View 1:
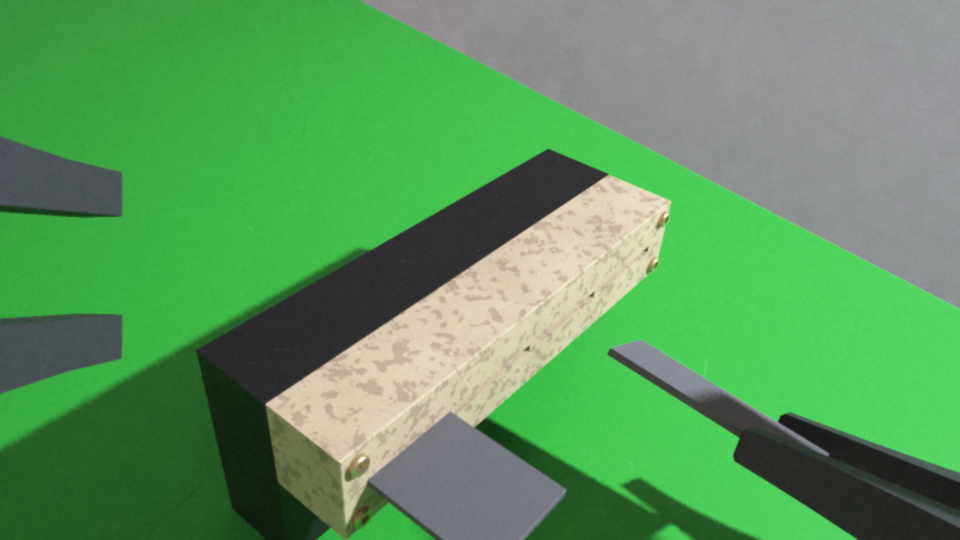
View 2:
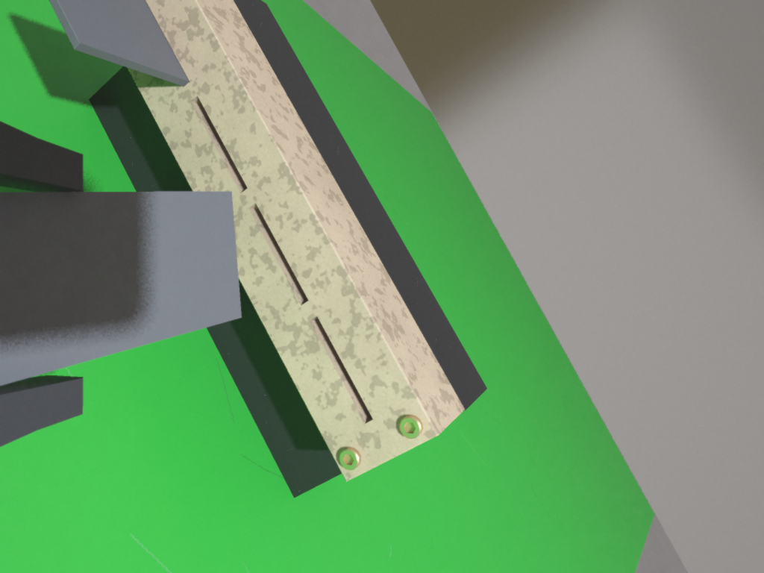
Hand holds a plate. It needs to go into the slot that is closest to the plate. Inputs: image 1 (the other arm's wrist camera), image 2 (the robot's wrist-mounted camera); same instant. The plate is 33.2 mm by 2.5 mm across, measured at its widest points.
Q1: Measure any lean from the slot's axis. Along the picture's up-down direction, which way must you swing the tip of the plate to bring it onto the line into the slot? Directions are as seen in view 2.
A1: Downward
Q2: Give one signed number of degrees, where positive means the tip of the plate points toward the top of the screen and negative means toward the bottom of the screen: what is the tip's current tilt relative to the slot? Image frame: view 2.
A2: 4
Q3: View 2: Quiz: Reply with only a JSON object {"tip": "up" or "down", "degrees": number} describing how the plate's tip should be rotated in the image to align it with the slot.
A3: {"tip": "down", "degrees": 4}
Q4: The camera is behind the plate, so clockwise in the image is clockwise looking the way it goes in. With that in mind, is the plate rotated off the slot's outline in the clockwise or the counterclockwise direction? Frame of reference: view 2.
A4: It's rotated off in the clockwise direction.
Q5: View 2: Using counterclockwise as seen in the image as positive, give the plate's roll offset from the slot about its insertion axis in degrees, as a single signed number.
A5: -30
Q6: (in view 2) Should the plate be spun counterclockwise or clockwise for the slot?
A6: Counterclockwise
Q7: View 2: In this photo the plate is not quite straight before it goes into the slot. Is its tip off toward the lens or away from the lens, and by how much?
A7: Toward the lens, 4°
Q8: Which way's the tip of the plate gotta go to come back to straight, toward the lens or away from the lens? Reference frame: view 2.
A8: Away
